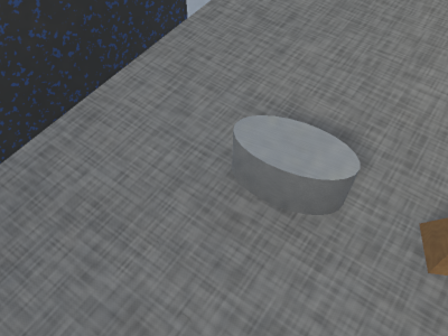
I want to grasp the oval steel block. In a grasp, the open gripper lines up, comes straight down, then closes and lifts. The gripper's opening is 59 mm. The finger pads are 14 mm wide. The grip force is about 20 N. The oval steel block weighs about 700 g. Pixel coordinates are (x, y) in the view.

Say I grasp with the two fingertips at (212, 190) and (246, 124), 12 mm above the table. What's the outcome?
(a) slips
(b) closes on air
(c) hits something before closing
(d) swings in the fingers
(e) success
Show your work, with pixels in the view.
Way in: clear.
The fingers overlap it by 27 mm from their tips.
They meet a corner or a slope.
That's too steep for friction to hold.
Answer: a
